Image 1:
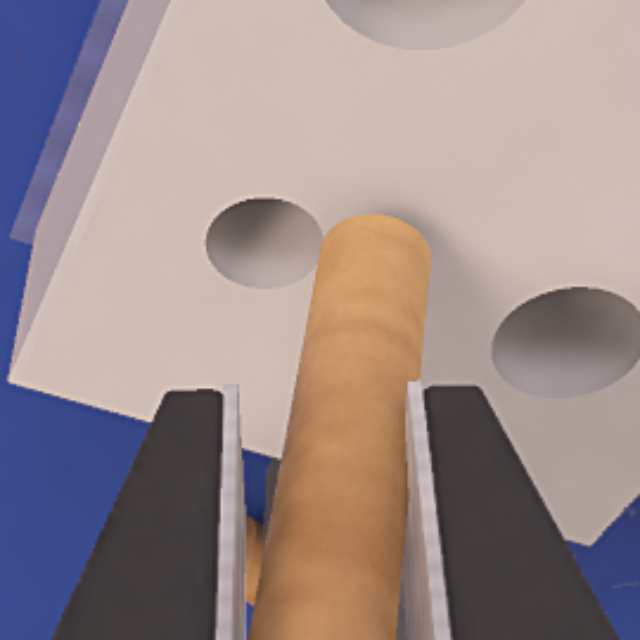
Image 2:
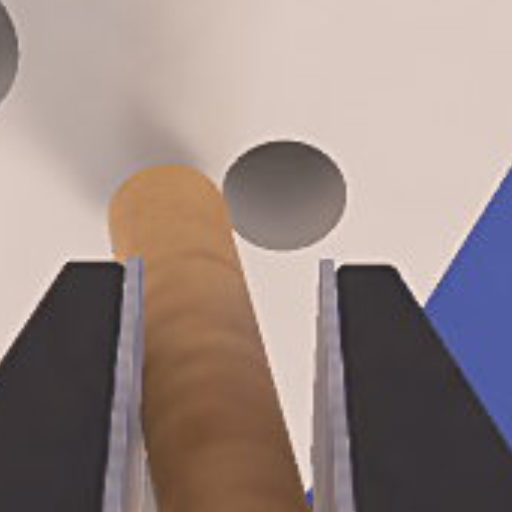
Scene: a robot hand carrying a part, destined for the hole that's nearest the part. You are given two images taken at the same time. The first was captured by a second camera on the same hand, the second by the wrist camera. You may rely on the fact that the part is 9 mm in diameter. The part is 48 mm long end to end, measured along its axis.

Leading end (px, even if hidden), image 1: (376, 253)
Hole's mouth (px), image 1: (264, 244)
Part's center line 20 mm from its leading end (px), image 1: (350, 434)
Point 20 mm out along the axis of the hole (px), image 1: (264, 425)
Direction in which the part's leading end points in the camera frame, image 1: [0.13, -0.68, 0.72]
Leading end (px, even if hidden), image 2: (165, 212)
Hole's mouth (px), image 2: (283, 196)
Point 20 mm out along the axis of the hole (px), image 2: (290, 342)
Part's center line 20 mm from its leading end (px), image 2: (199, 362)
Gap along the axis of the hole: 1.8 mm
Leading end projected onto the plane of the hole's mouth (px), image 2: (166, 200)
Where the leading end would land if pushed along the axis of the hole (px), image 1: (374, 238)

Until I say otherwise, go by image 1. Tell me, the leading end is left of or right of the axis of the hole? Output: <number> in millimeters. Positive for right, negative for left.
9.0

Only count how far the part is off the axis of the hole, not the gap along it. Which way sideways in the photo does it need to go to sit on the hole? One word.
left

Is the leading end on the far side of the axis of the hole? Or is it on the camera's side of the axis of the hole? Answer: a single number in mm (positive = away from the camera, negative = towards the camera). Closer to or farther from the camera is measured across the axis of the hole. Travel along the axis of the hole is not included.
-0.2

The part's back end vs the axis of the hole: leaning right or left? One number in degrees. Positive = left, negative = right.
8.3

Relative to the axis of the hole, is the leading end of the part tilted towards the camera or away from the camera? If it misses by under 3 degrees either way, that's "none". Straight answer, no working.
none

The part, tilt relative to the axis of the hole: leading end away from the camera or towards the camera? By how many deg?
0.7 degrees away
